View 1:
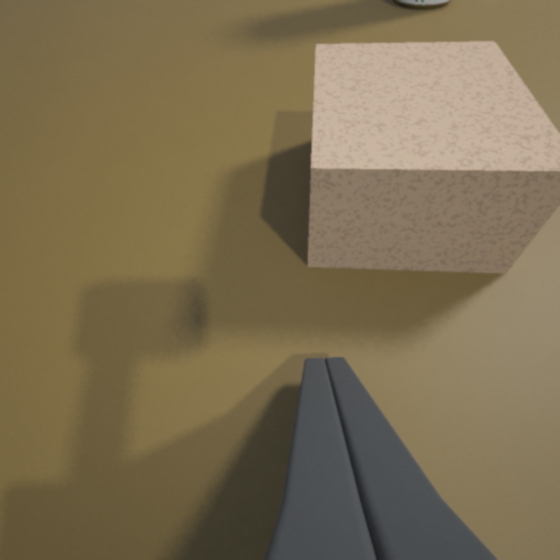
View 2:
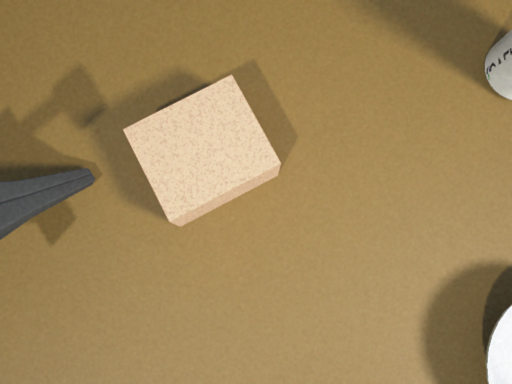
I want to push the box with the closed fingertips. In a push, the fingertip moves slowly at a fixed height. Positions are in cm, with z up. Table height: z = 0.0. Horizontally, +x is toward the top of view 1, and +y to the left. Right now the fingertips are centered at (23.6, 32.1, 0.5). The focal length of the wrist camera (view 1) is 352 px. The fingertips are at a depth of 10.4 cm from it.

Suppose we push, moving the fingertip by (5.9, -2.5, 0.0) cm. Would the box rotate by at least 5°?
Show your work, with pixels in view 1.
The push goes from (324, 367) to (376, 224).
In view 1, it goes mostly up.
The center of mass is at (404, 150). Projected to the push's height, it's at (394, 185).
The push's line passes through the center of mass.
Pushing up, through the center of mass, slides it with almost no turn.
Answer: No

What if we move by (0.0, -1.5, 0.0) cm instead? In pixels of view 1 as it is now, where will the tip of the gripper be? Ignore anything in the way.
(374, 366)
